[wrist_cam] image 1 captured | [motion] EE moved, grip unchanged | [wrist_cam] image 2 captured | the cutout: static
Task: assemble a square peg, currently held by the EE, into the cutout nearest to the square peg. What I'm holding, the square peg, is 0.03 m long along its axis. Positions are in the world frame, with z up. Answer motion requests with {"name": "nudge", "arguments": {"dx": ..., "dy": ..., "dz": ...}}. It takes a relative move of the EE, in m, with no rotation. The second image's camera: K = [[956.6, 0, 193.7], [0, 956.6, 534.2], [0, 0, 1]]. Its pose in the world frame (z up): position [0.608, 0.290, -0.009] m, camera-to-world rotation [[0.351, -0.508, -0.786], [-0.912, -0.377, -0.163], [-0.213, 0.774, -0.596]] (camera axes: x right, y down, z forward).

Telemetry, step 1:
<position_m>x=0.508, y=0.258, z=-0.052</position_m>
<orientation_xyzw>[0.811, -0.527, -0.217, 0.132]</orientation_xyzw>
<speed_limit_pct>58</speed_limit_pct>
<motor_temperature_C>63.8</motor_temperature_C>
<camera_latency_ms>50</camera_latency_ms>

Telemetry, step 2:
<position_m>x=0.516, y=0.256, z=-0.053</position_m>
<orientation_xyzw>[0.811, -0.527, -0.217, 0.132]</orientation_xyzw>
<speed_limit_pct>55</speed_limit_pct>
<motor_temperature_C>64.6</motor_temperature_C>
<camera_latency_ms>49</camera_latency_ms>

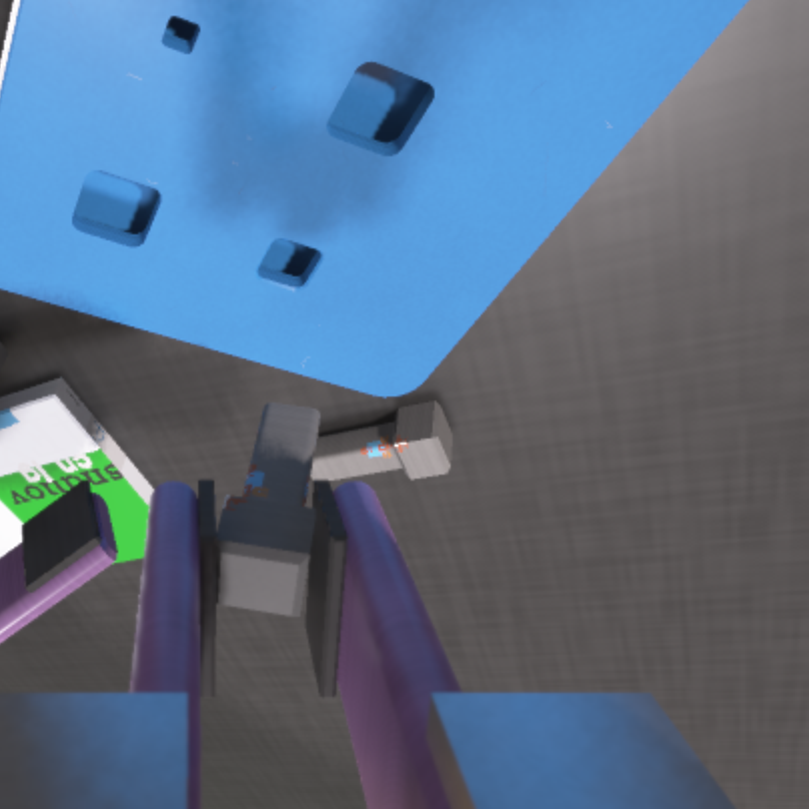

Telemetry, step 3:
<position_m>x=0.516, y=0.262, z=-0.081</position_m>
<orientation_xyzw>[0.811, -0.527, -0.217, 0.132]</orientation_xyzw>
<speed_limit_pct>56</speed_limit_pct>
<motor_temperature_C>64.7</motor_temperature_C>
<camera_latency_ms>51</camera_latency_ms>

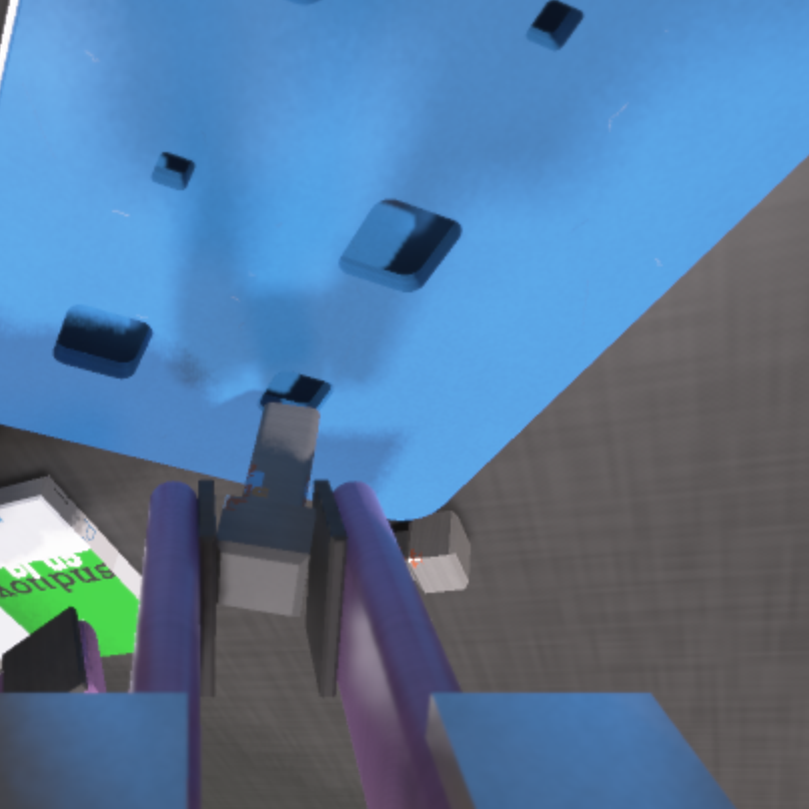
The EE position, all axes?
x=0.516, y=0.262, z=-0.081

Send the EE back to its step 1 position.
{"name": "nudge", "arguments": {"dx": -0.008, "dy": -0.004, "dz": 0.029}}

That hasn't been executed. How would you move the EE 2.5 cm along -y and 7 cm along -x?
{"name": "nudge", "arguments": {"dx": -0.070, "dy": -0.025, "dz": 0.000}}

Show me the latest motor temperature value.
64.7 C
